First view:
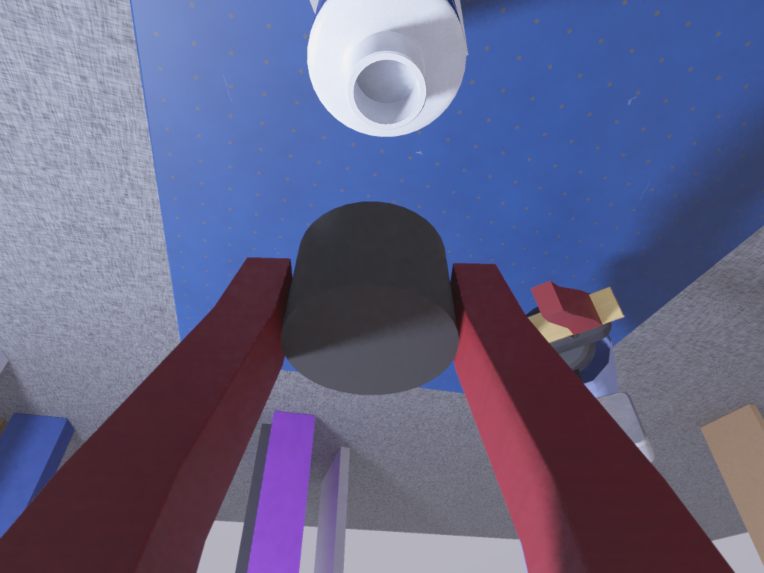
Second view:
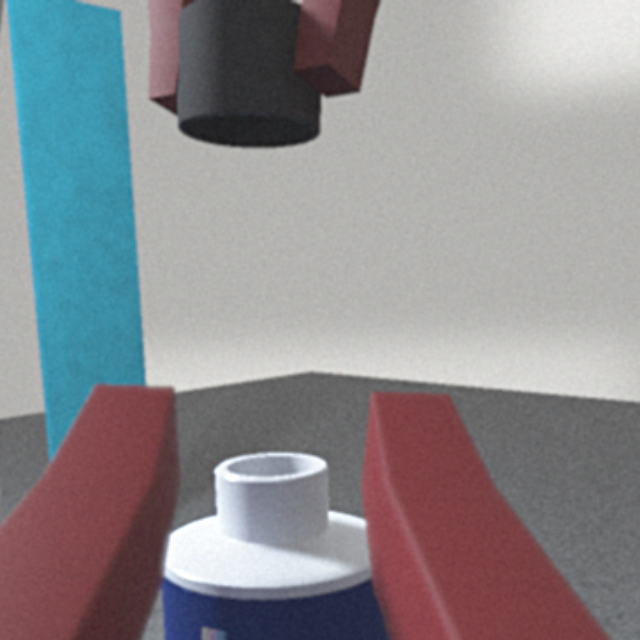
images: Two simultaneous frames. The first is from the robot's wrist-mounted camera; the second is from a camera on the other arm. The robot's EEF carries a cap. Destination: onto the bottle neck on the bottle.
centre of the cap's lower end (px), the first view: [372, 262]
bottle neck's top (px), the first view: [386, 93]
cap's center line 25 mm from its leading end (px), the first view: [370, 342]
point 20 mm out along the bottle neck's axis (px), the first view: [386, 122]
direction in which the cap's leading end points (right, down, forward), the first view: [0.00, -0.70, 0.71]
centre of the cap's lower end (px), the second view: [249, 132]
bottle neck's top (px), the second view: [271, 465]
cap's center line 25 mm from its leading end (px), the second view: [251, 29]
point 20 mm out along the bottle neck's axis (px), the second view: [268, 393]
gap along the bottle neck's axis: 87.0 mm
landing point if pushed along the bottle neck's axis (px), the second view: [263, 463]
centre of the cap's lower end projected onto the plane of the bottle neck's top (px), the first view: [376, 89]

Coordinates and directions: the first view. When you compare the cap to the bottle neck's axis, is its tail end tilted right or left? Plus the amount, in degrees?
0°

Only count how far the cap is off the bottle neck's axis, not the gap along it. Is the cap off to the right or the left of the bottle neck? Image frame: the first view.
It's off to the left.

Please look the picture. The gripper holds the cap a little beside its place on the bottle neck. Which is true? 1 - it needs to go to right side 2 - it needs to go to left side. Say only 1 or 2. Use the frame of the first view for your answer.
1

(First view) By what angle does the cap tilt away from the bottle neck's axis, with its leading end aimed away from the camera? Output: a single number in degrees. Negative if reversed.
6

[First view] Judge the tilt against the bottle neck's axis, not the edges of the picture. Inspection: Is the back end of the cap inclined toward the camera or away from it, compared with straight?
The back end is inclined 6° toward the camera.

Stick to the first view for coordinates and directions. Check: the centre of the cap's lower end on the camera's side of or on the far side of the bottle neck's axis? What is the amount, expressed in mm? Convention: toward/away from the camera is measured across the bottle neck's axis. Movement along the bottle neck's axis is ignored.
camera's side, 1.5 mm

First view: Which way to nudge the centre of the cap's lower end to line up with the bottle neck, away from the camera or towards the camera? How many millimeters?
away, 1.5 mm

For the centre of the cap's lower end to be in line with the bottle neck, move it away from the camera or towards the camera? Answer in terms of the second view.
towards

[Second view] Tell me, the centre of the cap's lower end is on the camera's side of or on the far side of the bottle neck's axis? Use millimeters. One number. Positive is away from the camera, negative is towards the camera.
3.4
